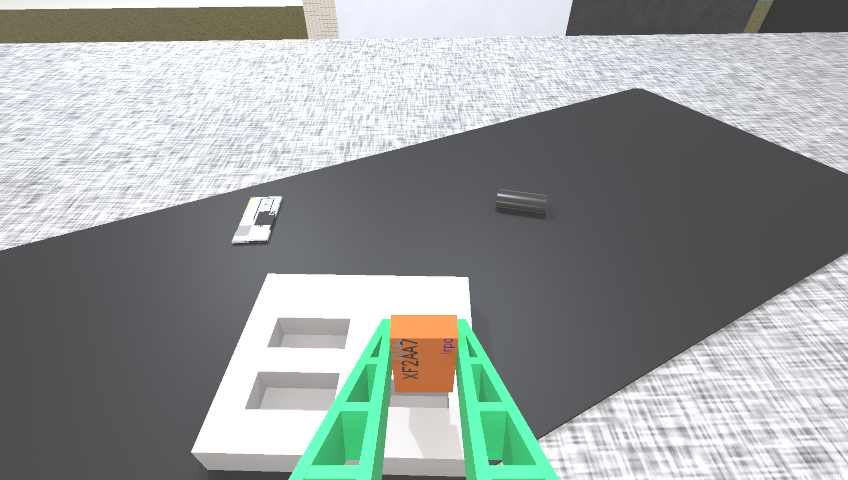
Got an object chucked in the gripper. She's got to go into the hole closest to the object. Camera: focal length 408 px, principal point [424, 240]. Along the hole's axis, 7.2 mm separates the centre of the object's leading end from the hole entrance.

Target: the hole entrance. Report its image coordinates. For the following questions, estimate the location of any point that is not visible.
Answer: [417, 393]
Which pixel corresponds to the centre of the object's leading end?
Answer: [424, 381]
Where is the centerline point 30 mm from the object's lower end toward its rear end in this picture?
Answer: [424, 327]
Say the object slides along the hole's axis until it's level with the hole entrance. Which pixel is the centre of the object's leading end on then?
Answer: [424, 393]
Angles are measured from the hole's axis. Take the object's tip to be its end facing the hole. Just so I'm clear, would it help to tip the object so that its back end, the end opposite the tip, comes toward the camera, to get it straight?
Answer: No
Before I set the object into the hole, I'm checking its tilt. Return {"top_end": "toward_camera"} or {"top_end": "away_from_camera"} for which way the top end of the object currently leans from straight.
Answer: {"top_end": "toward_camera"}
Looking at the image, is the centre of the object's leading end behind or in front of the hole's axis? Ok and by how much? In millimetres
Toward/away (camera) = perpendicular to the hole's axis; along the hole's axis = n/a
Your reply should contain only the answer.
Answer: Behind, 0.1 mm
